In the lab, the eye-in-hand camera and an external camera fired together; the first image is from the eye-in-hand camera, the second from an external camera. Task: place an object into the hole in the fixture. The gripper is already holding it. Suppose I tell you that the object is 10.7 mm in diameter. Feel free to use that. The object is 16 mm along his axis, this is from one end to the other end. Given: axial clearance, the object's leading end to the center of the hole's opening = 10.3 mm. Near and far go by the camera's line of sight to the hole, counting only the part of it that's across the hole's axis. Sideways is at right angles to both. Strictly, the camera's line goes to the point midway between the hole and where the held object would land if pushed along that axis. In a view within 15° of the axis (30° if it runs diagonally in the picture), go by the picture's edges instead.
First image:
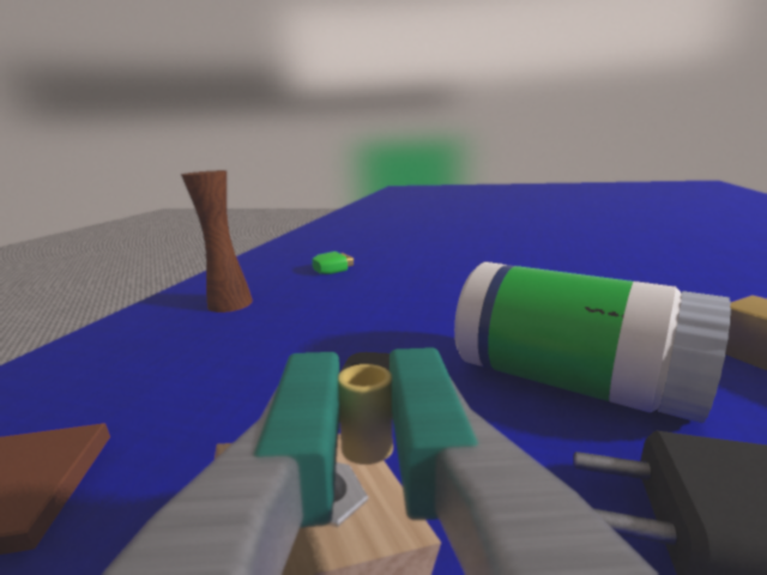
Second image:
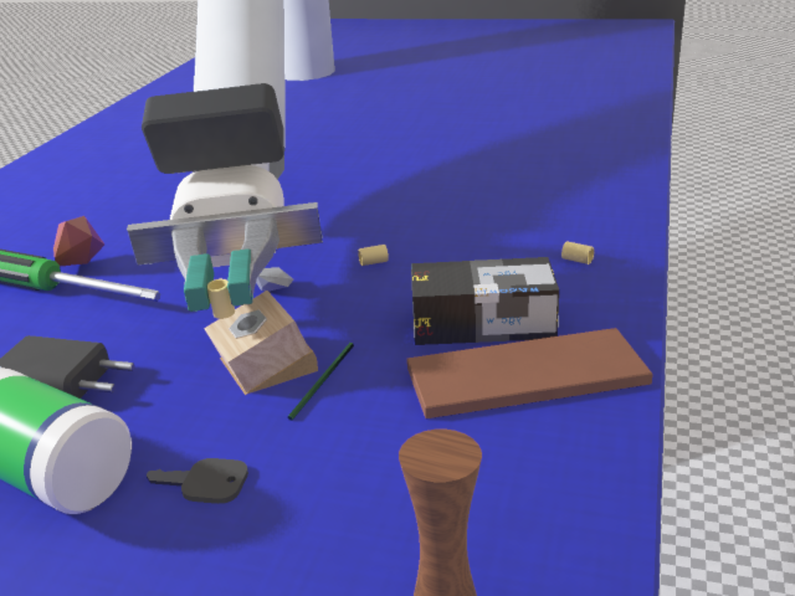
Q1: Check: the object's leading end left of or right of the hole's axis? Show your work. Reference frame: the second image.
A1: Tip at (224, 312), hole at (247, 323)
Gap along the axis ≈ 10.3 mm
Pushed straight in, it lands at (233, 328)
Its miss has a component of 14.8 px left
Scale that way ≈ 2.04 px/mm
Offset = 14.8 / 2.04 = 7.3 mm
So: left

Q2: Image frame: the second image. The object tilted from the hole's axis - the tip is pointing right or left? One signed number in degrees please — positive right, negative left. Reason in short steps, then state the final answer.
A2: Tip at (224, 312)
10 mm back along its center line: (220, 295)
If it were straight, that would be at (215, 297)
The difference has a component of 5.2 px right
At about 2.09 px/mm, that's 5.2 / 2.09 = 2.5 mm
Its back end leans asin(2.5 / 10) = 14° that way, so its tip points left
So: -14
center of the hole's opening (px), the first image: (321, 484)
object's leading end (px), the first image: (367, 447)
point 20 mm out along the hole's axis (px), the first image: (340, 399)
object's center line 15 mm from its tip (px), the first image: (364, 382)
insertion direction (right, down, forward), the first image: [-0.22, 0.95, 0.22]
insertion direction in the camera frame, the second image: [0.33, 0.74, 0.59]
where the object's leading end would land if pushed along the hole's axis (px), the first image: (356, 489)

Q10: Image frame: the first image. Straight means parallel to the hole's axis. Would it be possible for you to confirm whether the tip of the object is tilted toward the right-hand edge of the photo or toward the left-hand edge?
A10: It is tilted toward the right-hand edge.

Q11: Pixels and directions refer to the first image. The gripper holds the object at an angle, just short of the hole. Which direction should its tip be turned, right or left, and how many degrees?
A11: Left, 14 degrees
